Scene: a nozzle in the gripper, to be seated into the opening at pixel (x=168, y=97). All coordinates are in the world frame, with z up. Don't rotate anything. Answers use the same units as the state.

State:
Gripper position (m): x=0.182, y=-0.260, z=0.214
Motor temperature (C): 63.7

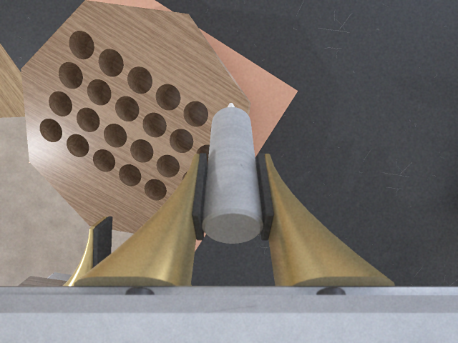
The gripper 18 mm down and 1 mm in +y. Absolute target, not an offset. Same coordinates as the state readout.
x=0.182, y=-0.259, z=0.196
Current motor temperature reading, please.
63.7 C
